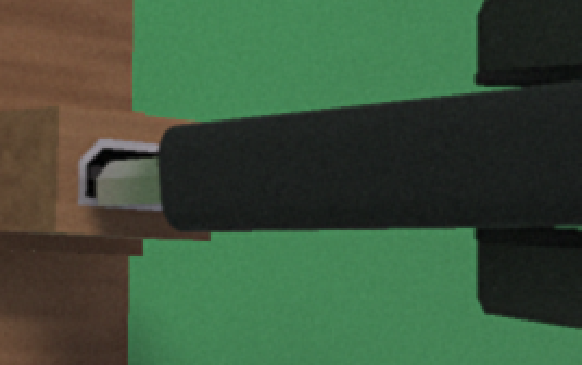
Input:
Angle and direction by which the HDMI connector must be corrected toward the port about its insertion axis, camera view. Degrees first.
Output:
4° clockwise
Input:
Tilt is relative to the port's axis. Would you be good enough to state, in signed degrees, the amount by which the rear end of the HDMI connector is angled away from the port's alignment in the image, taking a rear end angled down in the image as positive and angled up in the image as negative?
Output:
-2°
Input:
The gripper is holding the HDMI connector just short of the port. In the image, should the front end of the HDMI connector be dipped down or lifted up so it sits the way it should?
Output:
up
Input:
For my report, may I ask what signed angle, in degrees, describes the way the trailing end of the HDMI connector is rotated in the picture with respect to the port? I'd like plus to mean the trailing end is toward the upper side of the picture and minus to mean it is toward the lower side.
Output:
+2°
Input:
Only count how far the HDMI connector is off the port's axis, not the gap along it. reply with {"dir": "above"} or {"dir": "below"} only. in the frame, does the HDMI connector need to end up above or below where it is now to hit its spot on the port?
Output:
{"dir": "above"}
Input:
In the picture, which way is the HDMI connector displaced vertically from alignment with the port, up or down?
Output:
Down
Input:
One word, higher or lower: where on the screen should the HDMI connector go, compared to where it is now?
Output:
higher
